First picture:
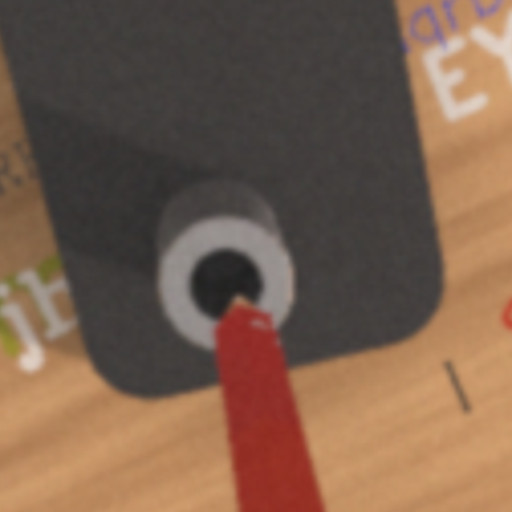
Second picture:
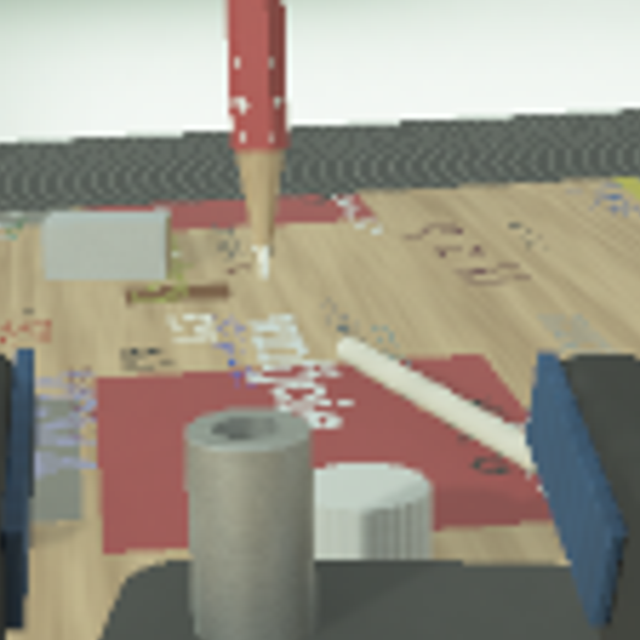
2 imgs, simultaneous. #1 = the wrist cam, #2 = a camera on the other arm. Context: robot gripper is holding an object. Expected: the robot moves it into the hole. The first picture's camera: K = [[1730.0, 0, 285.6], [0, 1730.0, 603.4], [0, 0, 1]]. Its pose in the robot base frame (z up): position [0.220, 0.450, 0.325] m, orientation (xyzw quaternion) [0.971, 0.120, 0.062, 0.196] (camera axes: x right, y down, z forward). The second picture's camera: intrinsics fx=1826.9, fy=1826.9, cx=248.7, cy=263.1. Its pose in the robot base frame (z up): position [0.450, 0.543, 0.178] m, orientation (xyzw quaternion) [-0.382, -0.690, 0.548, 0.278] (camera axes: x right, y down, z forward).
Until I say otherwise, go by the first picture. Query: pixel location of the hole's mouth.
[226, 285]
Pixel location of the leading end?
[238, 299]
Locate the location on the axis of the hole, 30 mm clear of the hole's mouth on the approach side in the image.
[236, 341]
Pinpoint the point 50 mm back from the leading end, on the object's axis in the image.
[263, 419]
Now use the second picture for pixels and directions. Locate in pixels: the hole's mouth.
[248, 427]
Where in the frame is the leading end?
[264, 277]
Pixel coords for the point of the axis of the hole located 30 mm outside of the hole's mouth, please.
[240, 226]
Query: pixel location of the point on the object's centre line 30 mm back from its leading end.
[257, 66]
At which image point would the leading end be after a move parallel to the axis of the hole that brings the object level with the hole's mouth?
[269, 430]
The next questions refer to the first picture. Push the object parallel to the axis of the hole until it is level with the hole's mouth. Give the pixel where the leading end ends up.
[230, 260]
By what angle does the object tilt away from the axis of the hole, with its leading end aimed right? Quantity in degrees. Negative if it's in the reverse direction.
0
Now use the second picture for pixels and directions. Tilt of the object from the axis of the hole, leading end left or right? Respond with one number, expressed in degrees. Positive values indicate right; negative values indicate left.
0
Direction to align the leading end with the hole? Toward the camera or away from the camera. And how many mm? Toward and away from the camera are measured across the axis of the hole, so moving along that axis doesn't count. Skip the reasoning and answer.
Away, 1.8 mm
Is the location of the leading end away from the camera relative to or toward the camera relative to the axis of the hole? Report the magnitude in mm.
Toward, 1.8 mm
